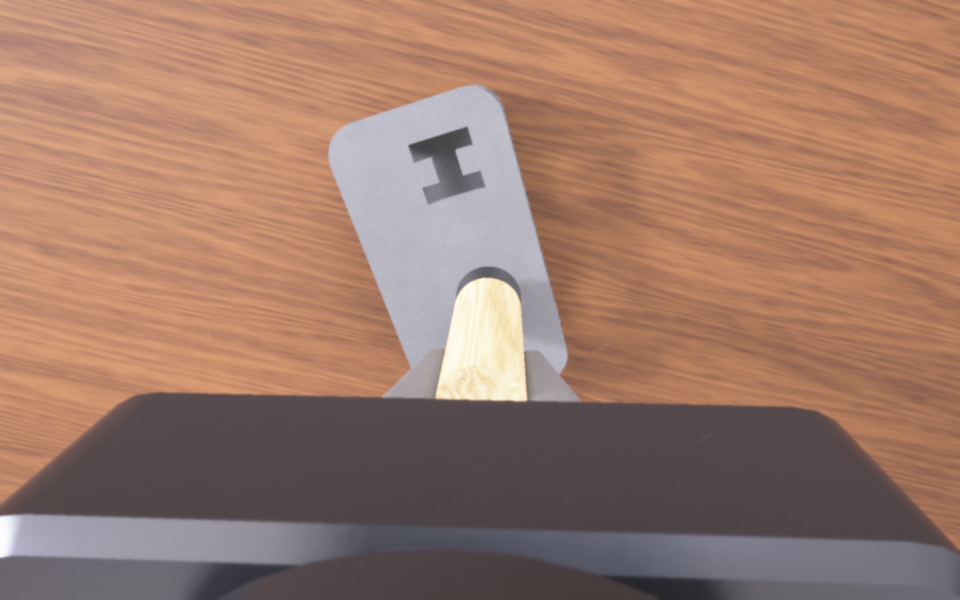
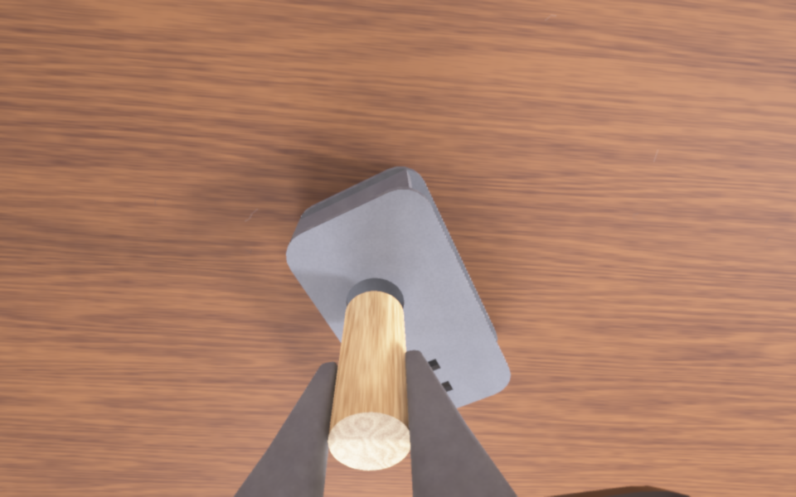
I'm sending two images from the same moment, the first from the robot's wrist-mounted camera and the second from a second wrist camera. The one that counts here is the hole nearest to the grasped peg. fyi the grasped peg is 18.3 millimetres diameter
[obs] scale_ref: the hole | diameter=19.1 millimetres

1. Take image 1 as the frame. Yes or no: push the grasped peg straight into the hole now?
Yes. It's lined up and straight, so slide it straight in.
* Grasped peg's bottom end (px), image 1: [487, 308]
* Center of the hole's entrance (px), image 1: [488, 296]
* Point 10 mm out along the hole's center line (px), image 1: [487, 310]
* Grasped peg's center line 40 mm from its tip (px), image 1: [482, 384]
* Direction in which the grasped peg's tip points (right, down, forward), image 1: [0.04, -0.40, 0.92]
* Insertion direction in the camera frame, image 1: [0.04, -0.40, 0.92]
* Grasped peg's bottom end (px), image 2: [374, 315]
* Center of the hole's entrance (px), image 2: [375, 302]
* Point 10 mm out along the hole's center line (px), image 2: [374, 320]
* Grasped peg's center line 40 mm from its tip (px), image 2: [371, 415]
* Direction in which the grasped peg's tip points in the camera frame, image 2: [-0.03, -0.46, 0.89]
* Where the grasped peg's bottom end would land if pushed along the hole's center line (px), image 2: [374, 302]
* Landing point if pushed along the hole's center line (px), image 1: [488, 298]
